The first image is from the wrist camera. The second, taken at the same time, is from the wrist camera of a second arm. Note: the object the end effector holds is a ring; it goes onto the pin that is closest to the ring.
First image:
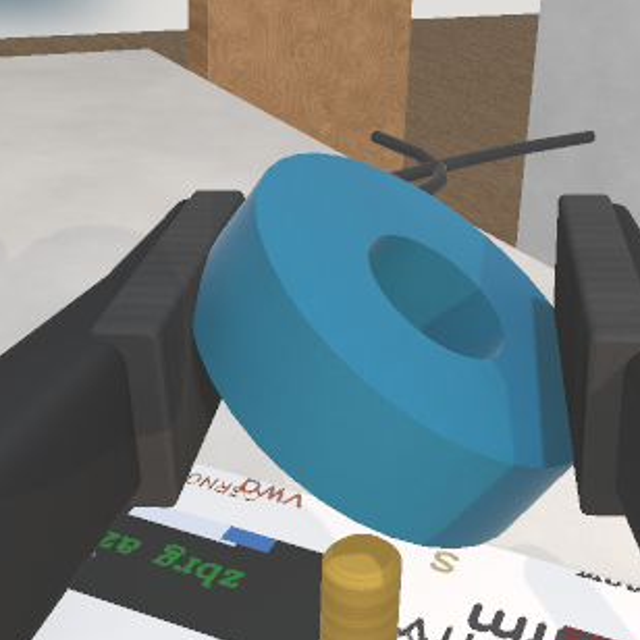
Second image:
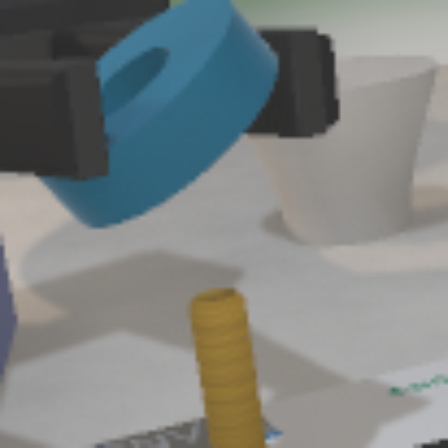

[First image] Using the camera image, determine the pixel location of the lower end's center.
[369, 373]
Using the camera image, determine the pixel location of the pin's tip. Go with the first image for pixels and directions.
[362, 553]
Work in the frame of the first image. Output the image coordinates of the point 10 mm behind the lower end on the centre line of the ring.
[415, 320]
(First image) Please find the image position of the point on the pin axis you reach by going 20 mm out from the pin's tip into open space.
[368, 431]
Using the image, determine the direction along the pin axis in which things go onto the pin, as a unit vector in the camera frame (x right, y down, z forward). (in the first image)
[-0.07, 0.94, 0.33]
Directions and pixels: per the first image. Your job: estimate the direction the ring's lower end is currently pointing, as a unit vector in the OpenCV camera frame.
[-0.59, 0.72, 0.36]
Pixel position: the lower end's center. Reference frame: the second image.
[174, 135]
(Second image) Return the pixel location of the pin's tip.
[215, 294]
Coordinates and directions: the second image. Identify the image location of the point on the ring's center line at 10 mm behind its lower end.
[142, 99]
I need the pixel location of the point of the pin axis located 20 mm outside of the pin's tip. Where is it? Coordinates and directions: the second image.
[200, 197]
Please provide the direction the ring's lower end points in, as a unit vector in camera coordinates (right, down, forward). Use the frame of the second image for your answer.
[0.60, 0.63, 0.49]
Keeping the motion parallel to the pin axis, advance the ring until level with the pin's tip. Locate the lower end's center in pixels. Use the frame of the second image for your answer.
[198, 290]
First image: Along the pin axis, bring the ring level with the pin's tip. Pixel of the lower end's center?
[358, 581]
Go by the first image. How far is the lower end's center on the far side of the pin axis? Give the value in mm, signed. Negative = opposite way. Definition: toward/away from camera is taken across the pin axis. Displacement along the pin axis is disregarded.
-5.8
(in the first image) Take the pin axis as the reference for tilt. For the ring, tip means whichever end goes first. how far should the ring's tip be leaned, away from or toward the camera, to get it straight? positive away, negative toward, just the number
-9°
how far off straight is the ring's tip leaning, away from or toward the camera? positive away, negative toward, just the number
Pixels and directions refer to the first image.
+9°
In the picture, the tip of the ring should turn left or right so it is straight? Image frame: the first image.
right
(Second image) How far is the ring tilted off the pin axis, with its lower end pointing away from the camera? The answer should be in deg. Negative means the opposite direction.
14
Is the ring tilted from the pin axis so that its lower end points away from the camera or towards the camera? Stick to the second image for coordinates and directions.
Away
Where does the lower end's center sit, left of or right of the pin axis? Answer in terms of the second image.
Left
